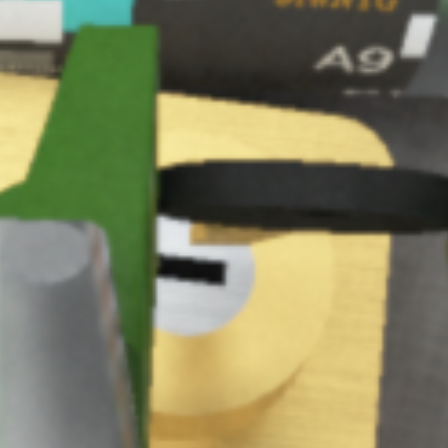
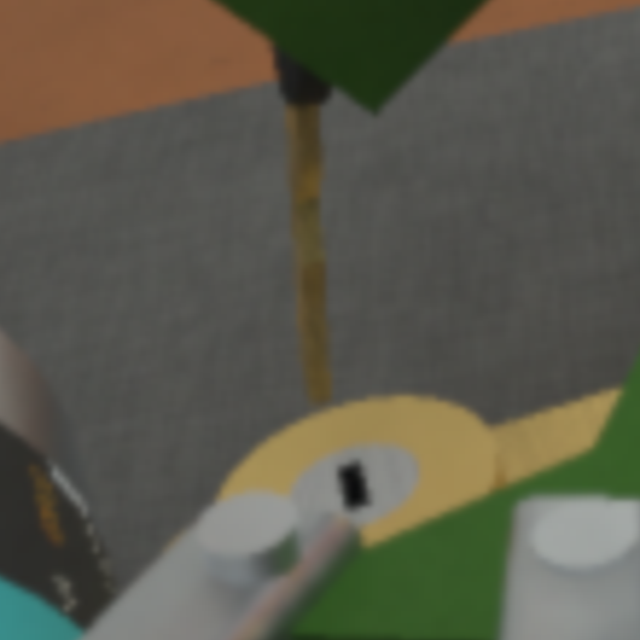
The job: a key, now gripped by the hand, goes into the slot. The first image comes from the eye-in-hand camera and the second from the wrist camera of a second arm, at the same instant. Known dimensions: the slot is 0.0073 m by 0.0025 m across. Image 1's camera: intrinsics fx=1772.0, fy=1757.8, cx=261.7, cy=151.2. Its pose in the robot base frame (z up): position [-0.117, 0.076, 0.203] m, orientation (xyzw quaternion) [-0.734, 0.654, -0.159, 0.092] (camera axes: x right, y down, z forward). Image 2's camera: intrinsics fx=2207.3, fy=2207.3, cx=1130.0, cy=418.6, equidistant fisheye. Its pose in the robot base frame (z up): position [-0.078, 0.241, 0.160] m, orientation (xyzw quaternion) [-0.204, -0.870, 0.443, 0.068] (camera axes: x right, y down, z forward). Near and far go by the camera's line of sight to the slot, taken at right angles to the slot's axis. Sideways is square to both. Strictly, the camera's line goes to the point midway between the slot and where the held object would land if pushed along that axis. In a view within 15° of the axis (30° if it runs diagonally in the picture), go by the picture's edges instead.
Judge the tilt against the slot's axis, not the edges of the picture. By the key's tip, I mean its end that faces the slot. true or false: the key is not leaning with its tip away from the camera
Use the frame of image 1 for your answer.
false

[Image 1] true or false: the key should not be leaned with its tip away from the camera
true

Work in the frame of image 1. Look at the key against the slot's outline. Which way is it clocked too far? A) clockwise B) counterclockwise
B

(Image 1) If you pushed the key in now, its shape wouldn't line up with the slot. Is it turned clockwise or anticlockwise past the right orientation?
It's turned anticlockwise past it.

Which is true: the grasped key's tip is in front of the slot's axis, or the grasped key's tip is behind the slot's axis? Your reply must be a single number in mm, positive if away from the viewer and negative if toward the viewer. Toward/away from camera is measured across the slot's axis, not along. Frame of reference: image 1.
1

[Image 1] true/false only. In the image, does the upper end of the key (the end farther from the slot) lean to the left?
false
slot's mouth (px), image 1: (187, 269)
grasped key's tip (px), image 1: (201, 234)
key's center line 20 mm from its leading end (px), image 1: (250, 218)
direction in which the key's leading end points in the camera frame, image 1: [-0.22, 0.11, 0.97]
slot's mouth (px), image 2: (353, 486)
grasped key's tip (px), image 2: (319, 399)
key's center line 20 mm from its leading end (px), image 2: (306, 187)
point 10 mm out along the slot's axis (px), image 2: (324, 398)
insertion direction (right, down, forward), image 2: [0.06, 0.80, 0.60]
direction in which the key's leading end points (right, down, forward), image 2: [-0.08, 0.91, 0.41]
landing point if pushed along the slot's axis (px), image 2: (348, 485)
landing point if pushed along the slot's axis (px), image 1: (192, 265)
